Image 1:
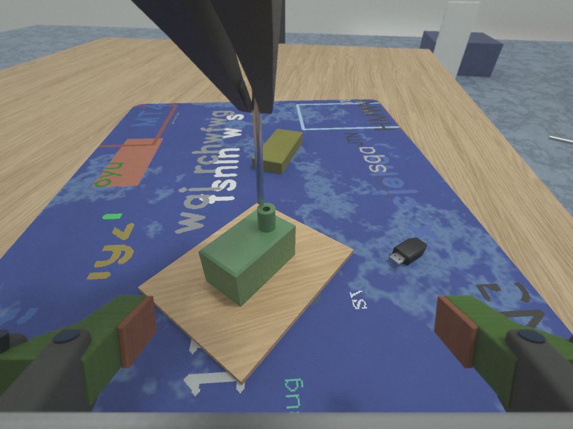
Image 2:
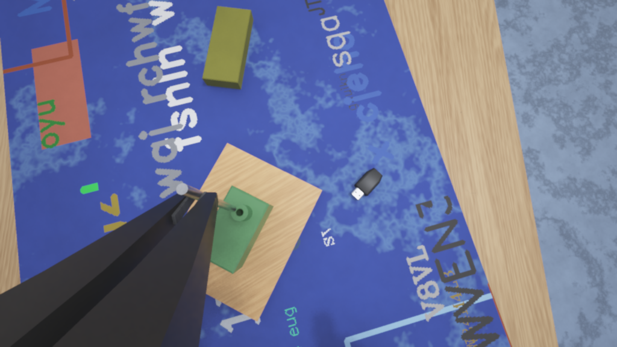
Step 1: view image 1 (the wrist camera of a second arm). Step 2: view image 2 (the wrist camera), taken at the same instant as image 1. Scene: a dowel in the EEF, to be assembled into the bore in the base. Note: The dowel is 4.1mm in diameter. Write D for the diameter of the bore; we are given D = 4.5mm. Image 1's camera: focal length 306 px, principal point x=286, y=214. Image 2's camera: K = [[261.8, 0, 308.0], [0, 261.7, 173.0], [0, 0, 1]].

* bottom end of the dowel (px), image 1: x=260, y=202
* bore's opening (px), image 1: x=266, y=208
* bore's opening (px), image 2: x=239, y=212
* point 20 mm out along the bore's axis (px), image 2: x=230, y=211
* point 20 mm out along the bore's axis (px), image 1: x=264, y=178
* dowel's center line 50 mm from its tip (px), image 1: x=257, y=114
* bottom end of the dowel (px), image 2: x=232, y=208
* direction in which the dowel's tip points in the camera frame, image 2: [-0.02, 0.23, 0.97]
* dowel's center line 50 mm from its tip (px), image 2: x=201, y=196
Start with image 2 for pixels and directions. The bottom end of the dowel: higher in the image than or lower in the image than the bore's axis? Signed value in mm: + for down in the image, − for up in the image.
-2.2
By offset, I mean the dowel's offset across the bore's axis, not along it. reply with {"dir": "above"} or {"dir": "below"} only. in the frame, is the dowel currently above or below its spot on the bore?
{"dir": "above"}
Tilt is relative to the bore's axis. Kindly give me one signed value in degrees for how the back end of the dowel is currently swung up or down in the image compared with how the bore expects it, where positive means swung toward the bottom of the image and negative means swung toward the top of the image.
-3°
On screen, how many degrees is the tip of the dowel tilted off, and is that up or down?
3°, down
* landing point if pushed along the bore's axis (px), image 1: x=260, y=205
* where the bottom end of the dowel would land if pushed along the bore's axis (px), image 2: x=233, y=208
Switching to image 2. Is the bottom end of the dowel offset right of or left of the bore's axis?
left
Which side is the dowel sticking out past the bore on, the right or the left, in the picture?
left
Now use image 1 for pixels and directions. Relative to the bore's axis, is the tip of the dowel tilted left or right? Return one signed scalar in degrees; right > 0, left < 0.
-1
